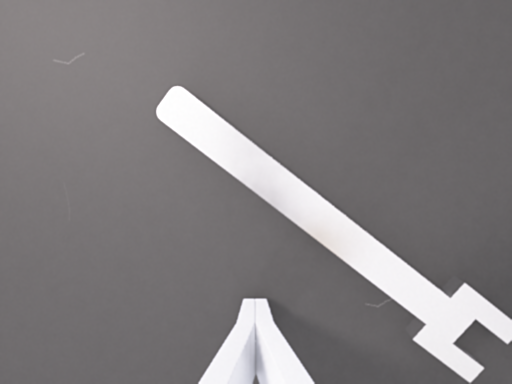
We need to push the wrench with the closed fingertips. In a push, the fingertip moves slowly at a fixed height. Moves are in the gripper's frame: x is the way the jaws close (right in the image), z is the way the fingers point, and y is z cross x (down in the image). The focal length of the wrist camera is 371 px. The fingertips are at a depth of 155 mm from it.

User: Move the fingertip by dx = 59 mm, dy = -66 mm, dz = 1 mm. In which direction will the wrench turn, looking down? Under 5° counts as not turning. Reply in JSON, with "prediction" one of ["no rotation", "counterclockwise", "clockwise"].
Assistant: {"prediction": "clockwise"}
